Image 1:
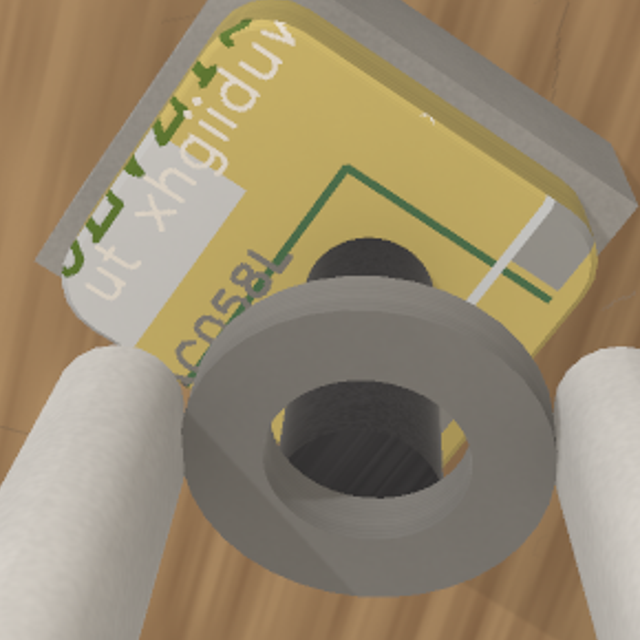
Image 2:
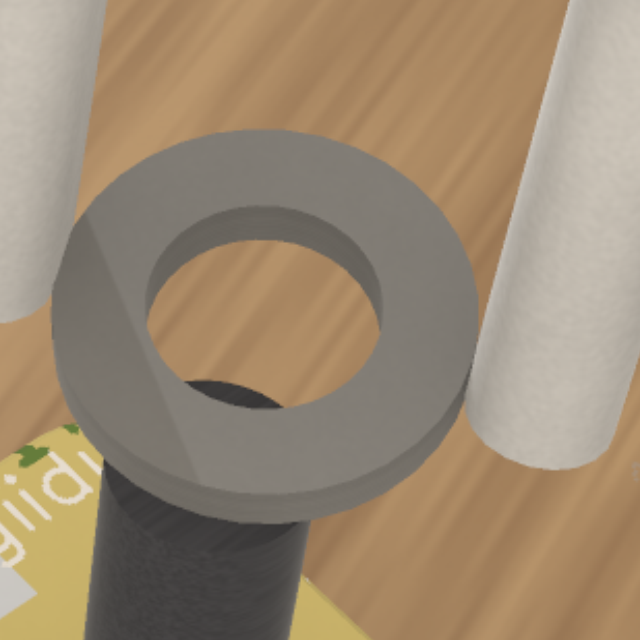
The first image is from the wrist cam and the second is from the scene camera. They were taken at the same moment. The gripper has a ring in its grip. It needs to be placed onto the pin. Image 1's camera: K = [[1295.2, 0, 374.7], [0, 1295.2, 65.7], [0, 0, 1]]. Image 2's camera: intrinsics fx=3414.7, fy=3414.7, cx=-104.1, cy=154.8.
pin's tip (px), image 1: [357, 506]
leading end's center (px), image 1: [370, 422]
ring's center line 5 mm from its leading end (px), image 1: [367, 462]
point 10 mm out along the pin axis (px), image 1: [353, 575]
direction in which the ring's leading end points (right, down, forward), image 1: [0.07, -0.45, 0.89]
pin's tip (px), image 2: [211, 464]
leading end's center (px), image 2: [262, 338]
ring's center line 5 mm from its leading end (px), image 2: [263, 306]
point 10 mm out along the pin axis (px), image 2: [223, 384]
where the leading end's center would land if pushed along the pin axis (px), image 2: [258, 362]
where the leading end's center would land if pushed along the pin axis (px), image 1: [371, 404]

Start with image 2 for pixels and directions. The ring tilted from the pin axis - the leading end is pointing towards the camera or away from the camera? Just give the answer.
away

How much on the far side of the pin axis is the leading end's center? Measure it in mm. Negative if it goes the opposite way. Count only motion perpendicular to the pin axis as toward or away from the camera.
10.9

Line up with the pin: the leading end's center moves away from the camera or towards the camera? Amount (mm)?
towards, 10.9 mm

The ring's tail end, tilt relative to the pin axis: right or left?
left

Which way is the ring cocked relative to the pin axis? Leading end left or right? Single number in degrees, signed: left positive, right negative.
-4
